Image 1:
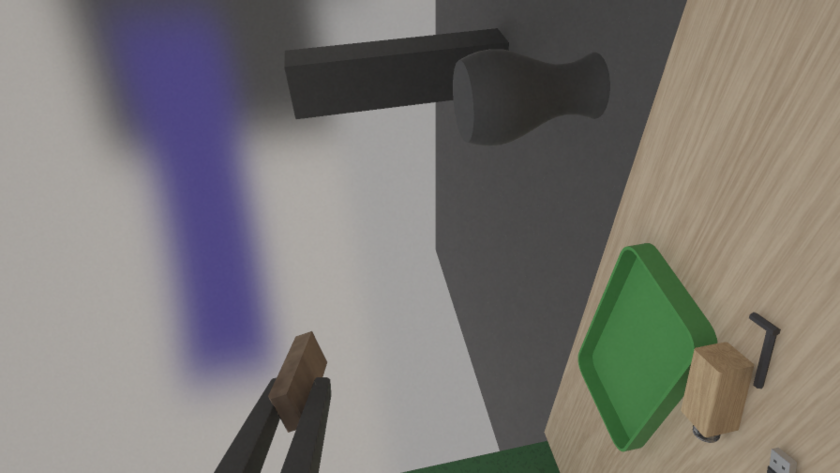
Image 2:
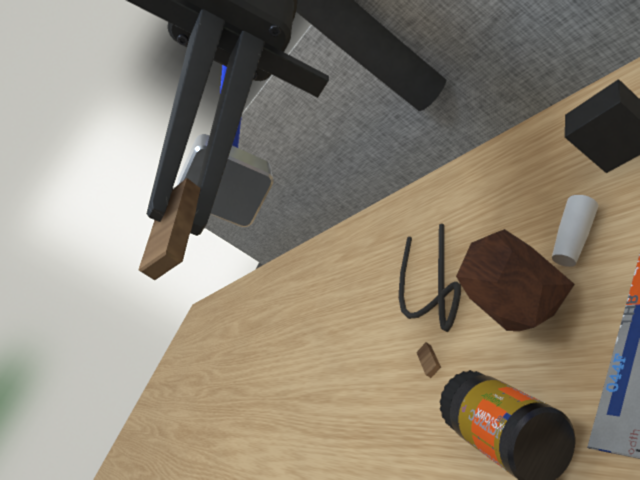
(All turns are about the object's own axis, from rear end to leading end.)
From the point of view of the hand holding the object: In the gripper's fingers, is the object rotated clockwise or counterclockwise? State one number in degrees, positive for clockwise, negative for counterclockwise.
-20
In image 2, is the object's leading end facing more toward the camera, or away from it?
Toward
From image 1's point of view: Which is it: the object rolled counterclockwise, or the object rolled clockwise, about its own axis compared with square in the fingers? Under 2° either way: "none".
Counterclockwise
